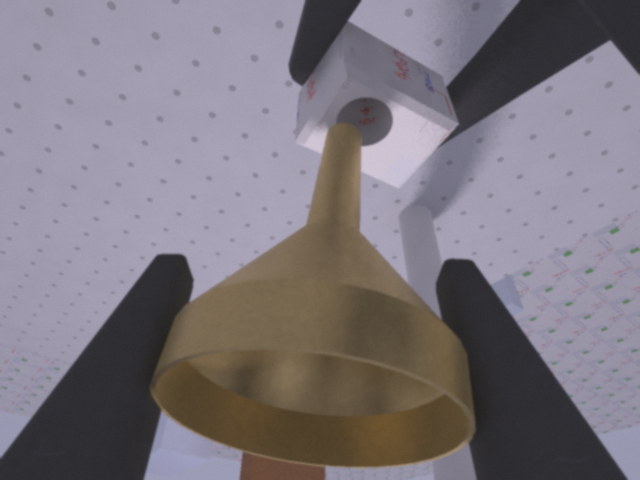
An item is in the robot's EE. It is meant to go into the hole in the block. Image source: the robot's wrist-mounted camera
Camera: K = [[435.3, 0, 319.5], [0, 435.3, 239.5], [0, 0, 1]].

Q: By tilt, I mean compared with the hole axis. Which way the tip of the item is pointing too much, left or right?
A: It points too much to the right.

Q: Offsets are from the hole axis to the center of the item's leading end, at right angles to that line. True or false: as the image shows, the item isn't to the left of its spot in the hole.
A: False

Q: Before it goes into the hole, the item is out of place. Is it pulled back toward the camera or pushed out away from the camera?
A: Pushed out
